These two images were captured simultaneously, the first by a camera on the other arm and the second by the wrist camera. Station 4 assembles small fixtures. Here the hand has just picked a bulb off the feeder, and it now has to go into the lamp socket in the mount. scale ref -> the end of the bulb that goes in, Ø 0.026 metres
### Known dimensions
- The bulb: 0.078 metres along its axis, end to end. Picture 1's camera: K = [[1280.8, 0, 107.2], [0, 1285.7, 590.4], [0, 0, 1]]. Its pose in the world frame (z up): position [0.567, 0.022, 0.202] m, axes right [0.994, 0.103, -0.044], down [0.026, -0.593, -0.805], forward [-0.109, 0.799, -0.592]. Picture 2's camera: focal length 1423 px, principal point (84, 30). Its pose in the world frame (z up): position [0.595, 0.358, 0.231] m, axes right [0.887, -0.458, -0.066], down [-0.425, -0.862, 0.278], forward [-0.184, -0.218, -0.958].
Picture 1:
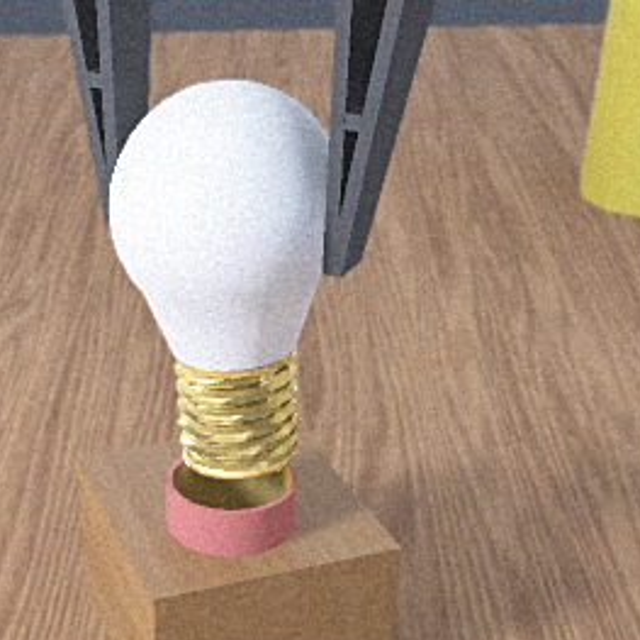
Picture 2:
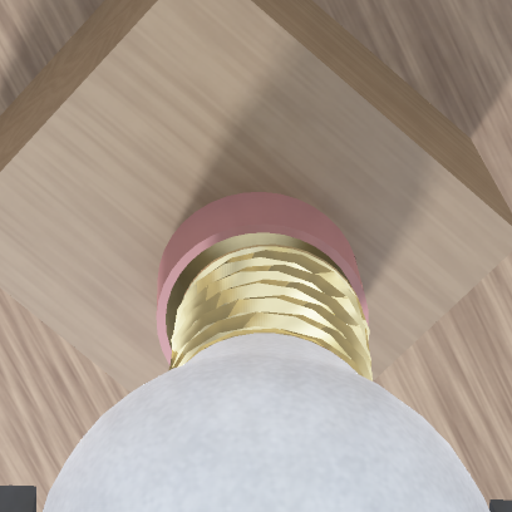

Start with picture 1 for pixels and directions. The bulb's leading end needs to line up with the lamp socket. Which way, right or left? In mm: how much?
1.7 mm left
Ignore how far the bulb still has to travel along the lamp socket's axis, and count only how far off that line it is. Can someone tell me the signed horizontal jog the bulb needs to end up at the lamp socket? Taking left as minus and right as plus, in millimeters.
-1.7 mm
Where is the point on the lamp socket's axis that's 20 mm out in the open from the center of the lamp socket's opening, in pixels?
(232, 397)
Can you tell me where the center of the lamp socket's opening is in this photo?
(231, 477)
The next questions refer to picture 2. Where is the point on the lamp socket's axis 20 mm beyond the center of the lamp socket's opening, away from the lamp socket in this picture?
(270, 397)
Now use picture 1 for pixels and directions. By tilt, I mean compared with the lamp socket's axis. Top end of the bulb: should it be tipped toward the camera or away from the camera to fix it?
toward
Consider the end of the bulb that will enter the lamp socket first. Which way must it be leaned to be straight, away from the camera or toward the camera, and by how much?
Away from the camera, 2°
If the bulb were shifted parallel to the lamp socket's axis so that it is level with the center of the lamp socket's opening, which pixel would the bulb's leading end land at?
(239, 474)
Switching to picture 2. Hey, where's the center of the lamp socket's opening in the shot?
(261, 321)
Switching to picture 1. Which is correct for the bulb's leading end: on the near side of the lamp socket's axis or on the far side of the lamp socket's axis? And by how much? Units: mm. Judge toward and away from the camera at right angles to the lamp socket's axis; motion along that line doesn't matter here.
1.4 mm to the far side
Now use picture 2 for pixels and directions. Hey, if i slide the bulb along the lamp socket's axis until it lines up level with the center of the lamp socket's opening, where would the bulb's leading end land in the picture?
(268, 308)
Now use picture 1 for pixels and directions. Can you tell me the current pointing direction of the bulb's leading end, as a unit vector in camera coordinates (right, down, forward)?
[0.10, 0.82, 0.56]
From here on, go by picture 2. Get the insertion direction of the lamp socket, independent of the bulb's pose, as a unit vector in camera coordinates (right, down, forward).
[0.07, -0.28, 0.96]
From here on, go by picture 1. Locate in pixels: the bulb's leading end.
(239, 453)
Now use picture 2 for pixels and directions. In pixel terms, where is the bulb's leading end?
(271, 327)
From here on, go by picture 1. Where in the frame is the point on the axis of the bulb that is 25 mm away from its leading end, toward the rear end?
(234, 348)
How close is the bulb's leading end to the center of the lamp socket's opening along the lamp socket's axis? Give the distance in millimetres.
5.5 mm
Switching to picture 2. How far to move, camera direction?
1.9 mm away from the camera.
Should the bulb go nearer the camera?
No
